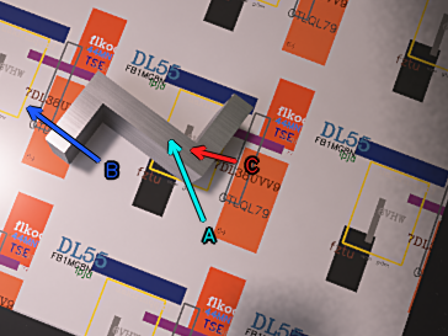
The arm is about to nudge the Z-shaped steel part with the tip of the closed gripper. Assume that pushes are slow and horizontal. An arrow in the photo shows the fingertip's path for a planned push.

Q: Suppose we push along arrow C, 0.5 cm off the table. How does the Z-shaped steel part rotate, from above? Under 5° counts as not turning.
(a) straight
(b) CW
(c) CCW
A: a
